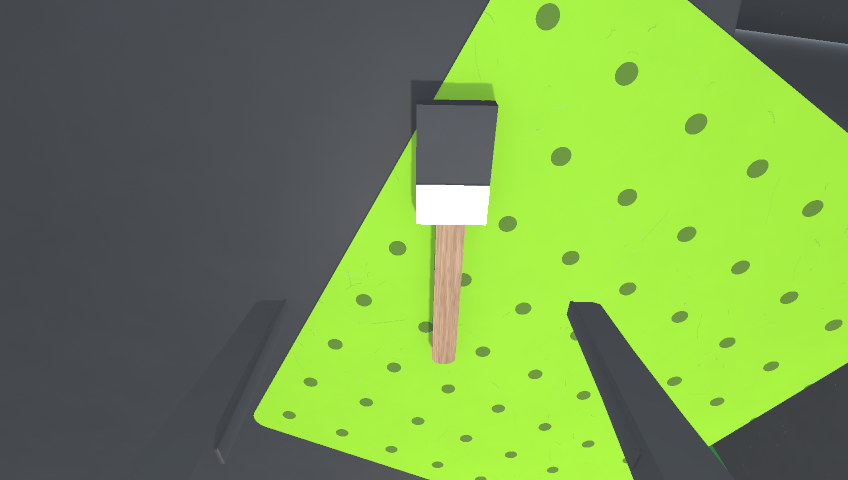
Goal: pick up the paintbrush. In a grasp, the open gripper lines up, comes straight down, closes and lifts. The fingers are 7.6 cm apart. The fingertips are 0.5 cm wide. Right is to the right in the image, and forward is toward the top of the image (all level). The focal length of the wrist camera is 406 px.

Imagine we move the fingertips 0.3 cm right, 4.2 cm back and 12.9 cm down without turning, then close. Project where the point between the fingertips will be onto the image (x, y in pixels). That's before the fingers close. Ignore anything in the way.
[432, 215]

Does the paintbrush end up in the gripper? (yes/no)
no
